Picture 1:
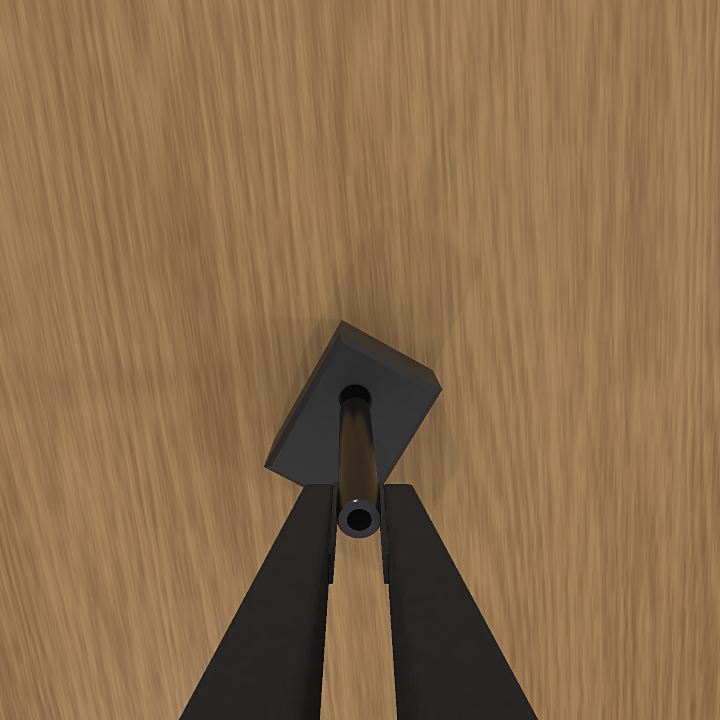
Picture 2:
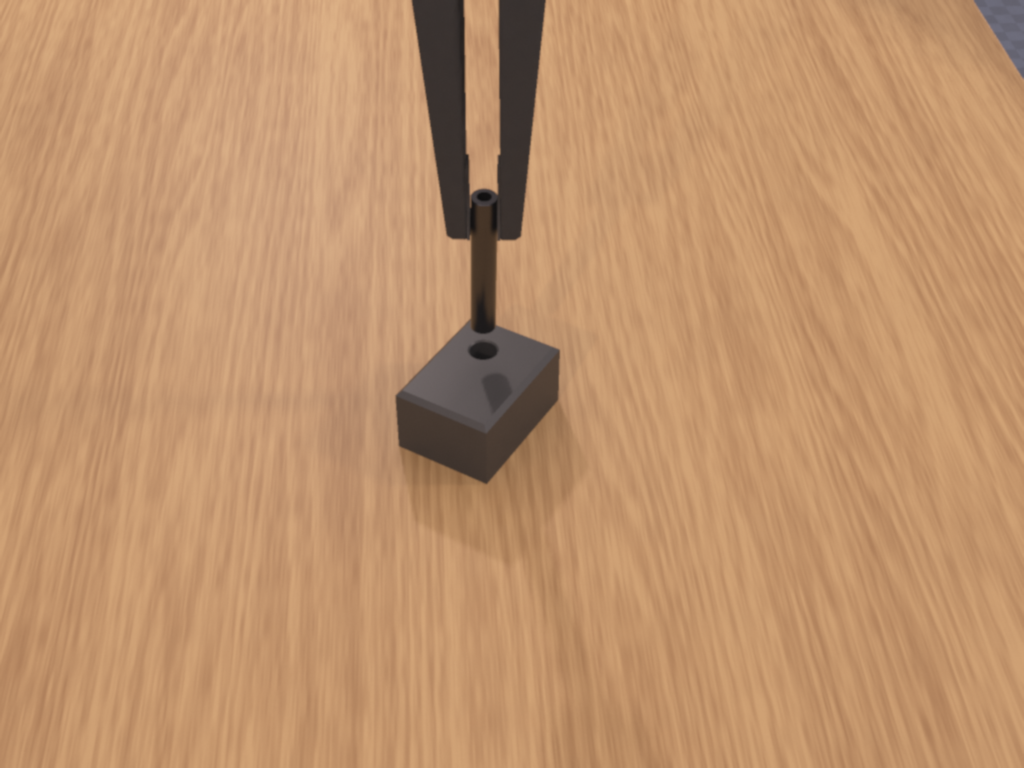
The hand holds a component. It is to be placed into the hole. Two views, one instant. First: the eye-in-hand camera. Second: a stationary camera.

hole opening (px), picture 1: [355, 400]
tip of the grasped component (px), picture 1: [355, 411]
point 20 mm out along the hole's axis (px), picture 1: [354, 426]
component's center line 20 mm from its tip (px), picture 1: [356, 447]
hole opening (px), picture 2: [483, 349]
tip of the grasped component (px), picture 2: [483, 325]
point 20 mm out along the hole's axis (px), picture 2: [482, 296]
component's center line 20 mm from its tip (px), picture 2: [483, 273]
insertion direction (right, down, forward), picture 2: [0.00, 0.74, 0.67]
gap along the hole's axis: 9 mm
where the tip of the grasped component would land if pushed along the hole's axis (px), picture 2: [483, 349]
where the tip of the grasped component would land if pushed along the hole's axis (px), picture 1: [355, 400]
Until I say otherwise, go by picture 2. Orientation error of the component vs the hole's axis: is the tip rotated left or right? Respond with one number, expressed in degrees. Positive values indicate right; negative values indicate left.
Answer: -1
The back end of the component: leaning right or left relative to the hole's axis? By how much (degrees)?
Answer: 1° right
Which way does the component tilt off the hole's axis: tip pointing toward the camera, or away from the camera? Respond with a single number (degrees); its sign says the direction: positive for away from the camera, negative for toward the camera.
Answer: 4
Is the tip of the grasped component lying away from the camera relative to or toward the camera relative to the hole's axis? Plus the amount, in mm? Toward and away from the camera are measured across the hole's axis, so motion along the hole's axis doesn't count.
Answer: 0 mm
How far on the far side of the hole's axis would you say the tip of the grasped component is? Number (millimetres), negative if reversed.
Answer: 0
